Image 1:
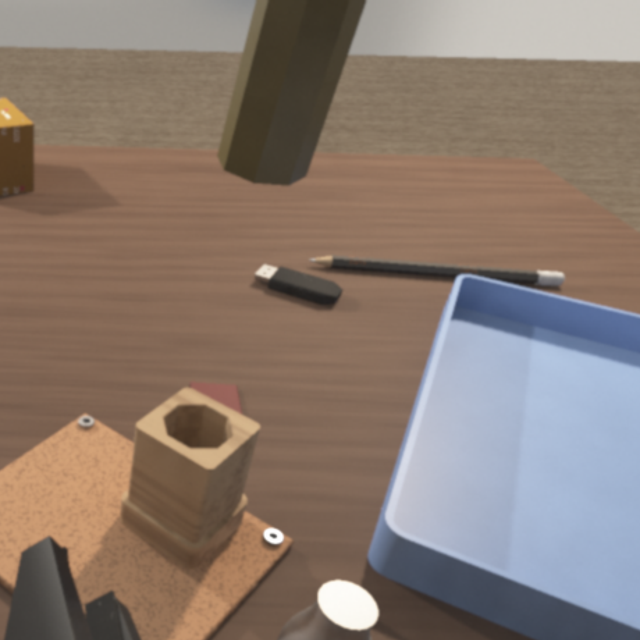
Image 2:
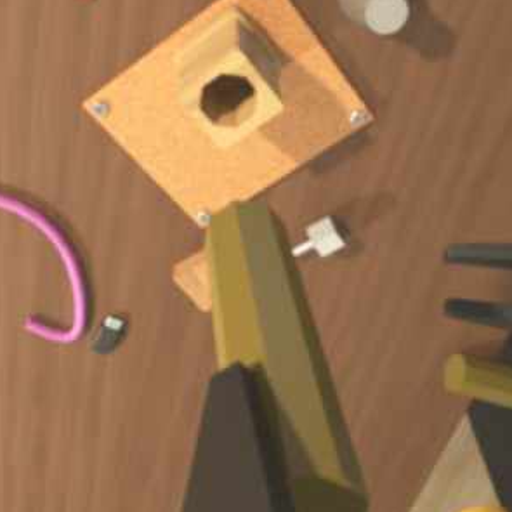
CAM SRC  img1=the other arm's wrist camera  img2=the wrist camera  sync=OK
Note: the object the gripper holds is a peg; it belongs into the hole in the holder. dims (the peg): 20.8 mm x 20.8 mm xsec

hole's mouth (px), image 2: (229, 101)
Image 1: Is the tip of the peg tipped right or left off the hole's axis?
left
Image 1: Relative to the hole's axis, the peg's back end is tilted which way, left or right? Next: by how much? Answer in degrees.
5° right
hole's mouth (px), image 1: (198, 425)
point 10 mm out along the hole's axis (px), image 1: (202, 401)
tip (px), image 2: (244, 234)
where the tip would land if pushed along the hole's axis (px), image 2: (237, 95)
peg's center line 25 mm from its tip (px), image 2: (256, 290)
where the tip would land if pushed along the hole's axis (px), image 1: (208, 430)
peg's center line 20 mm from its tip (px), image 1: (285, 84)
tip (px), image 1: (260, 165)
